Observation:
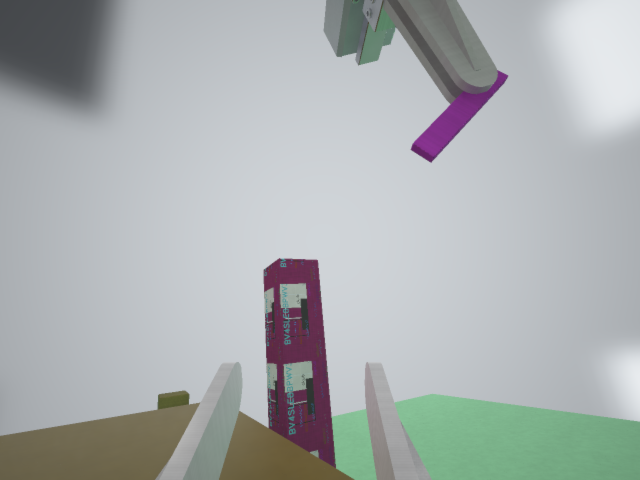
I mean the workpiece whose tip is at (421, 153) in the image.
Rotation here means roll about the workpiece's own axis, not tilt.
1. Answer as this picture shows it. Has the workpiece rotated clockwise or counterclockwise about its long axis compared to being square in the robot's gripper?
Counterclockwise
